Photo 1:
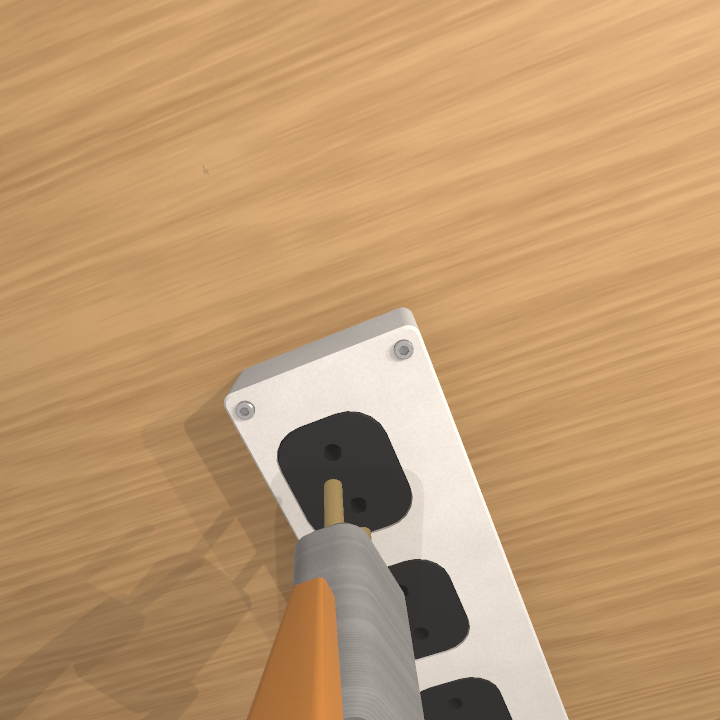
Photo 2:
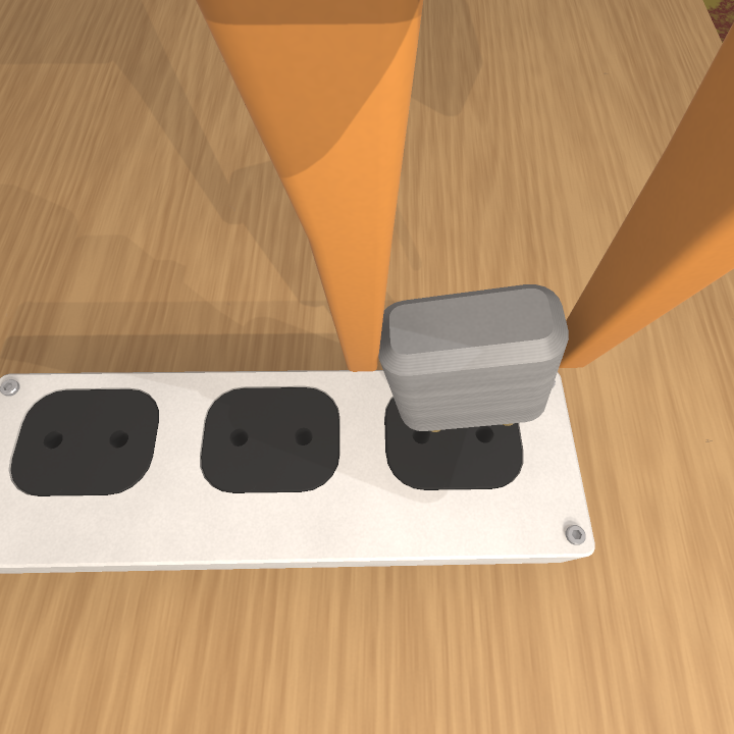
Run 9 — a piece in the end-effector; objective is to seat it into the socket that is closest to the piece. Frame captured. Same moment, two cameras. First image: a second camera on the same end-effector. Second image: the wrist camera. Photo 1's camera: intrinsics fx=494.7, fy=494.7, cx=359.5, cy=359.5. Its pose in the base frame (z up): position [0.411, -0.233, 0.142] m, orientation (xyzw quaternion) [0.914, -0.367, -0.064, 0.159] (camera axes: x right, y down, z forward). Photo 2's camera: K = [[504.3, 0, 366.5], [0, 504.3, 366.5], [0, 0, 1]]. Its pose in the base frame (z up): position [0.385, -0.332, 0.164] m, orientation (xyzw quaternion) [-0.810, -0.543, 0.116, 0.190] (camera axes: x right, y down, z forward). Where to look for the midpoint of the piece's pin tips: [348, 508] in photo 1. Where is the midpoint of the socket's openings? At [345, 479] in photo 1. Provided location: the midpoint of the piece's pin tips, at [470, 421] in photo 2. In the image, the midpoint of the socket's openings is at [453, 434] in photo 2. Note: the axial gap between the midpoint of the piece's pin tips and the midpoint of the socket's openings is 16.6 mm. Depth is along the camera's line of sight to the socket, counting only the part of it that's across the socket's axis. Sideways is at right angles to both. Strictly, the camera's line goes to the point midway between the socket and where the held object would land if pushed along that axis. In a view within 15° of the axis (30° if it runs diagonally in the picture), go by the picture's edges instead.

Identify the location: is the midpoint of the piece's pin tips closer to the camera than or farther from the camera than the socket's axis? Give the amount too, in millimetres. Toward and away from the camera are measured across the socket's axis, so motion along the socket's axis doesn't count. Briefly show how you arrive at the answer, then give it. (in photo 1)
Photo 1: tip at [348, 508], socket at [345, 479]
Photo 2: tip at [470, 421], socket at [453, 434]
Let g be the gap along the axis, d the offset away from photo 1's camera, and s the offset to the right in photo 1
s ≈ 1.0 mm
In photo 1 it looks 7.2 mm out along the axis: 0.55 g + 0.83 d - 0.01 s = 7.2
In photo 2 it looks 2.5 mm across the axis (right is positive): -0.99 d + 0.13 s = 2.5
Solving: g = 16.7 mm, d = -2.4 mm
So: 2.4 mm closer
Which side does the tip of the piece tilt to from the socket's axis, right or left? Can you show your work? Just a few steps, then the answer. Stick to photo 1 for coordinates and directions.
Tip at [348, 508]
30 mm back along its center line: [355, 622]
If it were straight, that would be at [344, 602]
The difference has a component of 11.8 px right
At about 5.0 px/mm, that's 11.8 / 5.0 = 2.4 mm
Its back end leans asin(2.4 / 30) = 5° that way, so its tip points left
So: Left
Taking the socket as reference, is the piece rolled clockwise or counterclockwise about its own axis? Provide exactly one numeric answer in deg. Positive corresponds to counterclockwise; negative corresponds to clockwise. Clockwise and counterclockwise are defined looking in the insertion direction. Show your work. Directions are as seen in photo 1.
Across its tip, its midline runs from [340, 511] to [355, 505]
Matched to the socket, that would run from [340, 511] to [355, 506]
So it's rolled about 1° counterclockwise
So: 1
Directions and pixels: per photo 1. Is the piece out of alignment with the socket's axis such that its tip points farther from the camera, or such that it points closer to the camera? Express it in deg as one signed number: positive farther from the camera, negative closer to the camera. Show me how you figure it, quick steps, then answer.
If it were straight, the piece would be seen about 37° from end-on
It's seen about 48° from end-on
Its back end leans 48 - 37 = 11° farther from the camera, so its tip points closer to the camera
So: -11
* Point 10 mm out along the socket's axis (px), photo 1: [344, 500]
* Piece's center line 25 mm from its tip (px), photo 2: [469, 384]
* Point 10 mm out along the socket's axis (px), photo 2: [459, 423]
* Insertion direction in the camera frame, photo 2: [-0.02, 0.43, 0.90]
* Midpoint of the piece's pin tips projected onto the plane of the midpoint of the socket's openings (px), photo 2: [459, 440]
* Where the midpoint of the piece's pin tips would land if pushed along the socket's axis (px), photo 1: [349, 472]
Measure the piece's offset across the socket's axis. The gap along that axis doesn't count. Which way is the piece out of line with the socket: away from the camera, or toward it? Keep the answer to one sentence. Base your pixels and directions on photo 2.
It is out of line toward the camera.
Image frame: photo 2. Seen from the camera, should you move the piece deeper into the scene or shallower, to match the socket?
Deeper
